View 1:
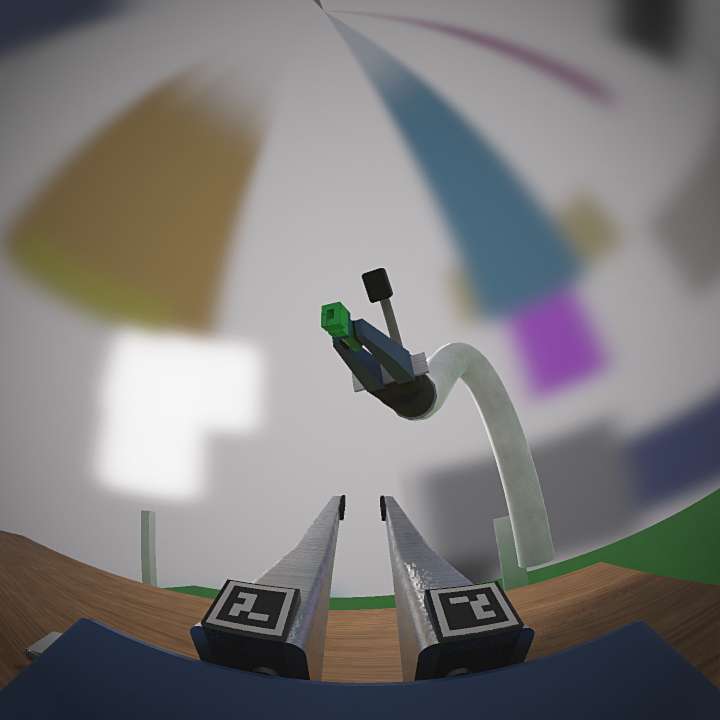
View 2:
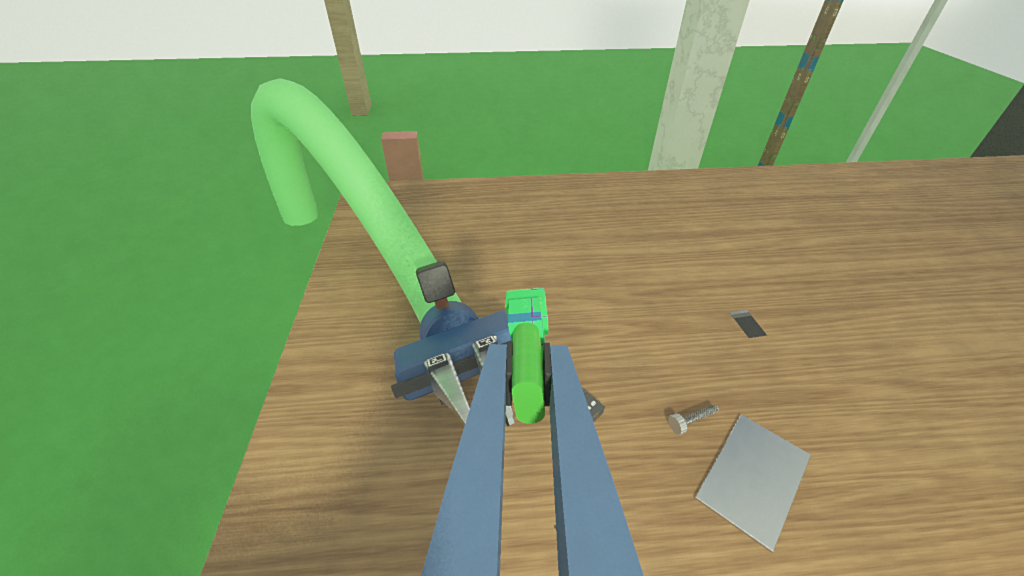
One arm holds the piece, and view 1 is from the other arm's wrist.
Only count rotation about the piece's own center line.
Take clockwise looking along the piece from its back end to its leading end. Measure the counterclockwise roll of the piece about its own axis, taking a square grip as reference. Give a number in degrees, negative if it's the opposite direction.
8
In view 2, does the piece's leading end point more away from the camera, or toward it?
away
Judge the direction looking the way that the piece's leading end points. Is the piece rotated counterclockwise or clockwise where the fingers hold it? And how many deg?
counterclockwise, 8°
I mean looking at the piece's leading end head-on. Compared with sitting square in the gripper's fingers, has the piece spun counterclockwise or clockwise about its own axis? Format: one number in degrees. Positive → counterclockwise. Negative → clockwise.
-8
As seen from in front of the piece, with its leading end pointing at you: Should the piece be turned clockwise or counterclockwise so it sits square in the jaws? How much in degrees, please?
counterclockwise, 8°
